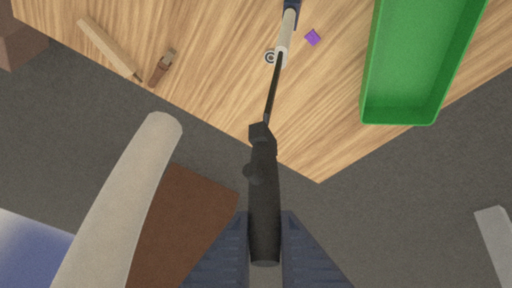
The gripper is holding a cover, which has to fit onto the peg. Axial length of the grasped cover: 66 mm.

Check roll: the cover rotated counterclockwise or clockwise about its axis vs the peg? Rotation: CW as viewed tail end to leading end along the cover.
counterclockwise
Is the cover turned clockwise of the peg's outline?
No.
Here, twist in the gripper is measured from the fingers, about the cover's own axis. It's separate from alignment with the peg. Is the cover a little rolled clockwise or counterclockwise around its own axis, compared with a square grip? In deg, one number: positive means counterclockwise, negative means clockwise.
22
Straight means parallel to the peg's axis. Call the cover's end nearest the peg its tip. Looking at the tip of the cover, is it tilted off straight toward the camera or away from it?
Away
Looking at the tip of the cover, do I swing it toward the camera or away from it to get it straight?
Toward
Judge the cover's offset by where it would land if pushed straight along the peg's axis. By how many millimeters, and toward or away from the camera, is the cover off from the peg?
7.4 mm toward the camera.
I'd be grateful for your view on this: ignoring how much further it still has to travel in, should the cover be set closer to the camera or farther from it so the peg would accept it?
farther
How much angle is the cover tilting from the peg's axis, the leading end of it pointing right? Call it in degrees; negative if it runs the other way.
-11
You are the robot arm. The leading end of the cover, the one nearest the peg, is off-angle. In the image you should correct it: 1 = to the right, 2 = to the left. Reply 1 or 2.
1
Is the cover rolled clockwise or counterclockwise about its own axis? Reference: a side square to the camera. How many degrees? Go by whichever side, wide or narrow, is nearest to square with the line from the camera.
counterclockwise, 22 degrees
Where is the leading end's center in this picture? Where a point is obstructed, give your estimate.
(263, 133)
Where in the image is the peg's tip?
(265, 122)
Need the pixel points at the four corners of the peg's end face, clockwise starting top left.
(264, 115), (267, 115), (266, 128), (263, 128)
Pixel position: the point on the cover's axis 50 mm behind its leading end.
(264, 224)
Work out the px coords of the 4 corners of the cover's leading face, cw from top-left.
(248, 124), (264, 119), (277, 140), (262, 144)
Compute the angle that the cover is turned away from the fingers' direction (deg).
0 degrees
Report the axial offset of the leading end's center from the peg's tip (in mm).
14.0 mm
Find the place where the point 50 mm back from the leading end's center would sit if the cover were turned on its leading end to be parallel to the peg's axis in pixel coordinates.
(242, 222)
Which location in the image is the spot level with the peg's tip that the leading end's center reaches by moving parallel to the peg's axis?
(267, 113)
